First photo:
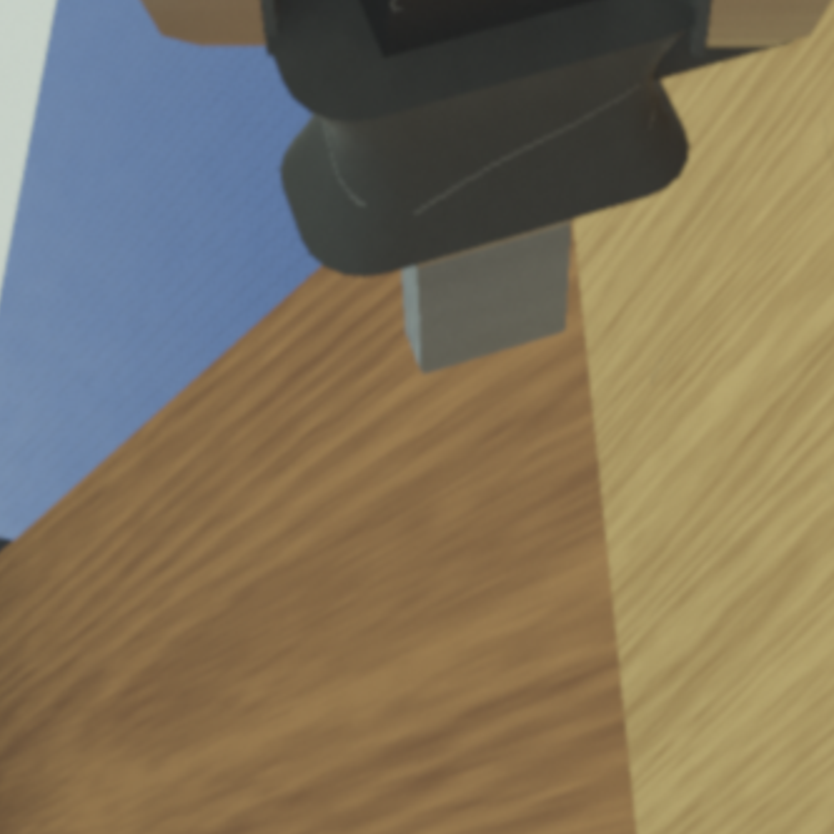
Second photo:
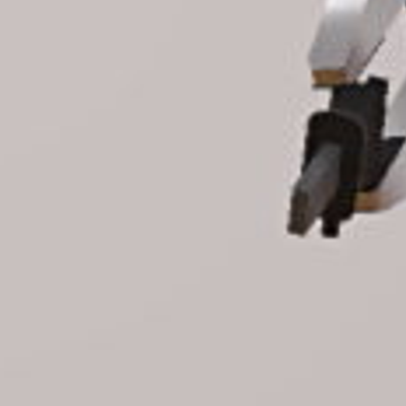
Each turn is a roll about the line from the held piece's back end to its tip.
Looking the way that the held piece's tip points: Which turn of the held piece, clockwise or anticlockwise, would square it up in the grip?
clockwise
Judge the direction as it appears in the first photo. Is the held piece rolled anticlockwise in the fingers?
yes
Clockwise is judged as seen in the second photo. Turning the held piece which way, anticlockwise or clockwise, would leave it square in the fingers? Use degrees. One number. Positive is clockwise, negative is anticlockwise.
-19
